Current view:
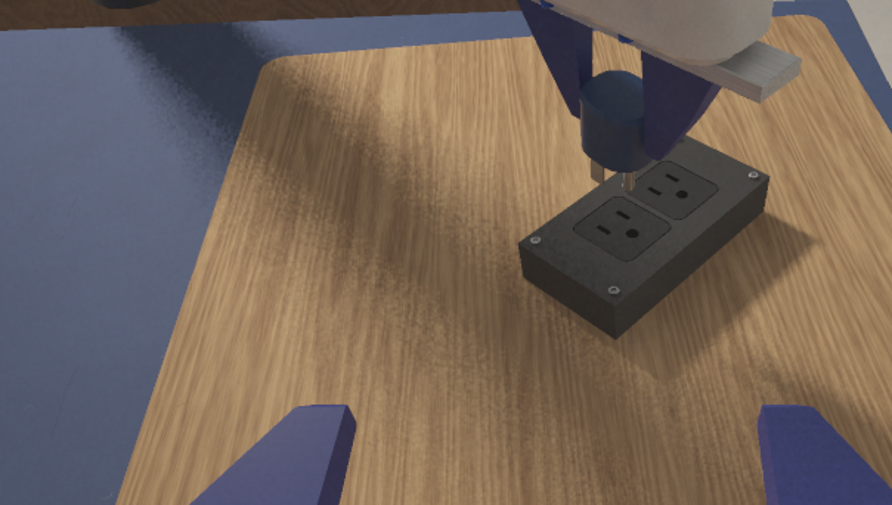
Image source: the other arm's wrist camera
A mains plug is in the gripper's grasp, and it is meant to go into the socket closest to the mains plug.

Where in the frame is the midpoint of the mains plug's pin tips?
[617, 179]
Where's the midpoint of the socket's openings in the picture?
[622, 227]
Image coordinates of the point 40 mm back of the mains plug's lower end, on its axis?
[620, 100]
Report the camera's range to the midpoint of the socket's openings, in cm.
32.7 cm
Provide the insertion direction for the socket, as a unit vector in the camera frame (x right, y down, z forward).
[0.02, 0.63, 0.77]
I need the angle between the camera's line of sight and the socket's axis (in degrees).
48.3°
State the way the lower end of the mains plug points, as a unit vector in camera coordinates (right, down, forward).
[-0.02, 0.52, 0.86]
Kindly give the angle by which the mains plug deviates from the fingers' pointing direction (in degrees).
8.7°
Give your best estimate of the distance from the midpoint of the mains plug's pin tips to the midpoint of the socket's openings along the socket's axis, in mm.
28 mm
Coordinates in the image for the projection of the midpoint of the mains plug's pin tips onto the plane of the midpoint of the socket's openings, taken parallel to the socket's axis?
[618, 232]
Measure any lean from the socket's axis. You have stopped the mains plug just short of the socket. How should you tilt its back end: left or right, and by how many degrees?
Left, 2.3°
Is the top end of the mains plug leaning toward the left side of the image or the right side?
Right side
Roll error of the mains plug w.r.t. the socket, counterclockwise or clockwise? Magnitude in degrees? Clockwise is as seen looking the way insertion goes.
Clockwise, 0.8°
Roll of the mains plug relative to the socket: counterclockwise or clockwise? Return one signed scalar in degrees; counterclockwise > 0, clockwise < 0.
-0.8
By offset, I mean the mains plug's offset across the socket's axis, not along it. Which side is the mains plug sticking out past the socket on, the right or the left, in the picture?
left
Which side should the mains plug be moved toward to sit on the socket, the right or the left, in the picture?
right
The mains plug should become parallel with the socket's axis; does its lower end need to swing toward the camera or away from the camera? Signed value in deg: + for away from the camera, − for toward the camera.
-8.4
